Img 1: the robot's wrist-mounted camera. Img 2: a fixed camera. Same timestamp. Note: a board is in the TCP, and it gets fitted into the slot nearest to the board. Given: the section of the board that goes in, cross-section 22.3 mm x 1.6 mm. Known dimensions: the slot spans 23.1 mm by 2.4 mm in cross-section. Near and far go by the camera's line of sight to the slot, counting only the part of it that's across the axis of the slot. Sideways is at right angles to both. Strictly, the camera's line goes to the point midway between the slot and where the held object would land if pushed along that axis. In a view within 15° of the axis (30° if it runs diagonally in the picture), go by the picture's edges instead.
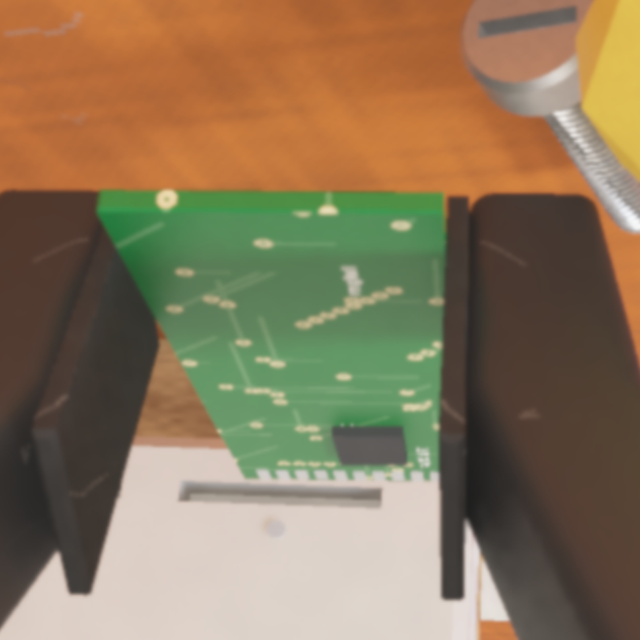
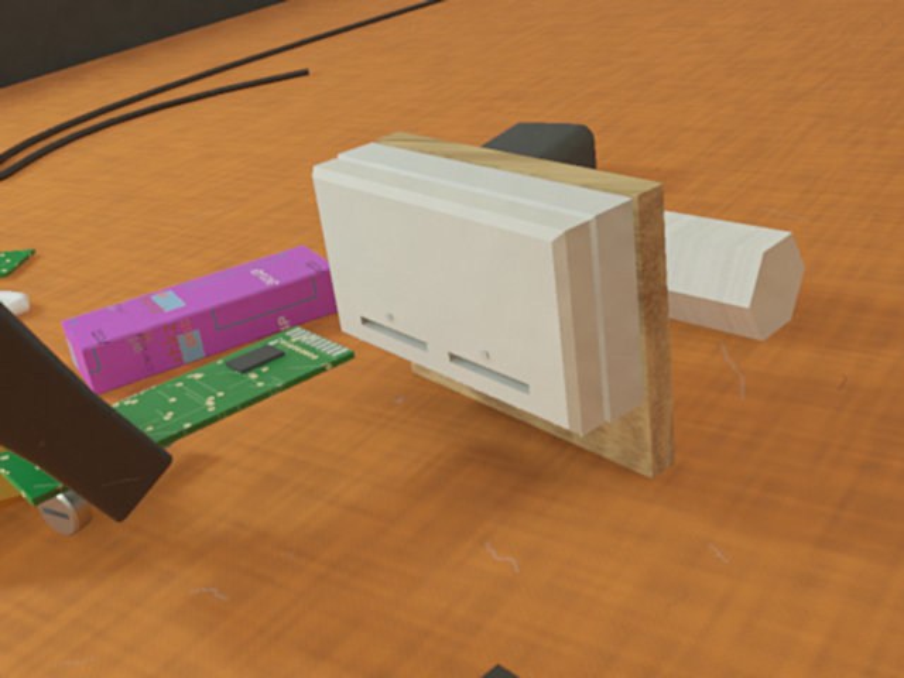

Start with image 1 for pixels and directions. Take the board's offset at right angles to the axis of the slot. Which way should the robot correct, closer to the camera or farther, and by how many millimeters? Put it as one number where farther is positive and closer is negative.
+4.5 mm
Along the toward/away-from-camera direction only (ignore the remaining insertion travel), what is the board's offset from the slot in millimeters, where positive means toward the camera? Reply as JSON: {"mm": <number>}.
{"mm": 4.5}
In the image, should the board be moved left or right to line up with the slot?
Left
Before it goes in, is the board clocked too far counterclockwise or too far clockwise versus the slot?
counterclockwise
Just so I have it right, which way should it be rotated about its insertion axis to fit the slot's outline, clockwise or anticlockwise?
Clockwise
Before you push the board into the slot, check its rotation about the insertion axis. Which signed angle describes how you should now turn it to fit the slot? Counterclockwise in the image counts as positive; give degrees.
-2°
